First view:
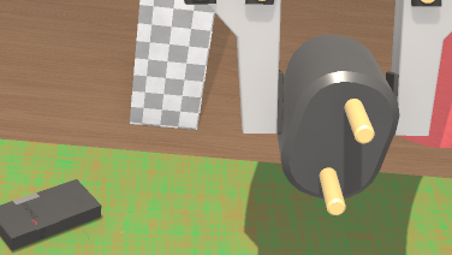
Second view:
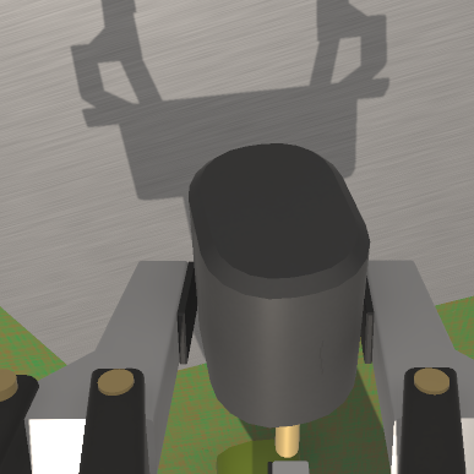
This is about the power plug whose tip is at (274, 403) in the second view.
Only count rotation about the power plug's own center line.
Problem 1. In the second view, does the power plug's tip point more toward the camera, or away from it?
away

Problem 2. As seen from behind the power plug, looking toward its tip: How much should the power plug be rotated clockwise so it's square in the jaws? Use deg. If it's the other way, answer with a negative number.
14

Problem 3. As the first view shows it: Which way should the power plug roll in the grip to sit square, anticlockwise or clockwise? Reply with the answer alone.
anticlockwise

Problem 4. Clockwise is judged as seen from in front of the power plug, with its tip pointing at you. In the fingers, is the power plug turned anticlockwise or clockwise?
clockwise

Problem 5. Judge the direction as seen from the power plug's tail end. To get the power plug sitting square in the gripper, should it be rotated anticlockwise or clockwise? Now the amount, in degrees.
14 degrees clockwise
